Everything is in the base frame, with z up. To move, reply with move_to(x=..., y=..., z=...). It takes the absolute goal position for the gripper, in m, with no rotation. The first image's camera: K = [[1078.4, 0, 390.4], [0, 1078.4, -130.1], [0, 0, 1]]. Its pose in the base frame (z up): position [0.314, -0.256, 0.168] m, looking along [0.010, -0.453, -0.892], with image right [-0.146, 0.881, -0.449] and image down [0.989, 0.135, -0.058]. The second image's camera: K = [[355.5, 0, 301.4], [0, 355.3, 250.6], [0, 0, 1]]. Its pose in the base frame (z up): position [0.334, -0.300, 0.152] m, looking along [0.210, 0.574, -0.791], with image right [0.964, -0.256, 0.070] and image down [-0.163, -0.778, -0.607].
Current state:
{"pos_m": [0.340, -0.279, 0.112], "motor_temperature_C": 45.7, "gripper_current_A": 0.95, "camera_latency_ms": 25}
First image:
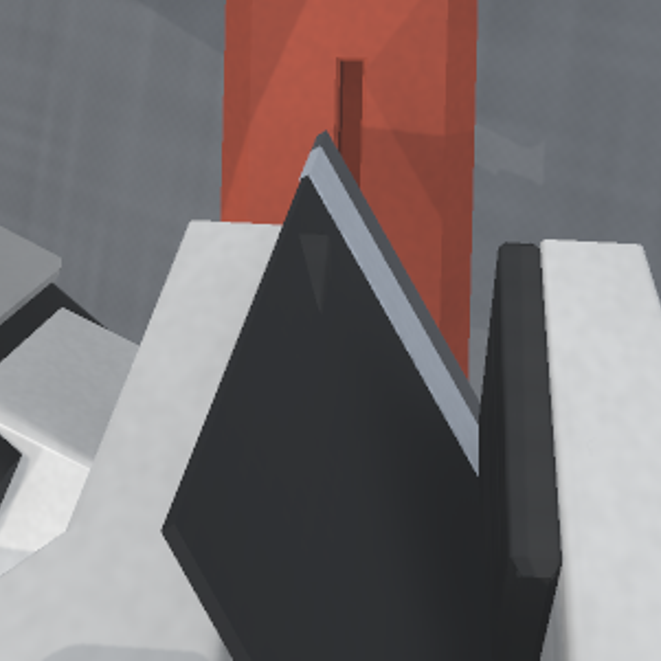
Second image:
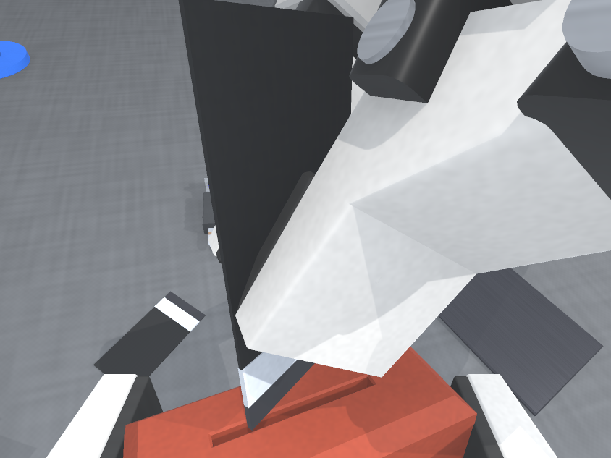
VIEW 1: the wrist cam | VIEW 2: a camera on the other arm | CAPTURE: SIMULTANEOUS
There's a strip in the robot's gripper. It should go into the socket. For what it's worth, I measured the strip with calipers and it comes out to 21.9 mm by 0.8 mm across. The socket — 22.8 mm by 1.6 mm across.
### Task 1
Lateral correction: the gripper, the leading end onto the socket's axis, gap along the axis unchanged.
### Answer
move_to(x=0.338, y=-0.283, z=0.114)
